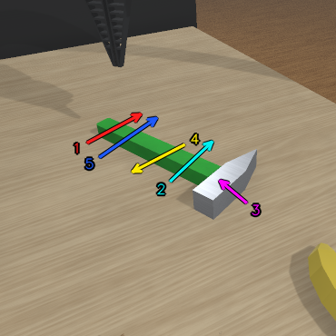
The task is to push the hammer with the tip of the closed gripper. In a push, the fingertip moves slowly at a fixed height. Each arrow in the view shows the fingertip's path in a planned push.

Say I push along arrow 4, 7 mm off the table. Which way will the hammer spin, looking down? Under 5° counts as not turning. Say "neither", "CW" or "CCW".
CCW
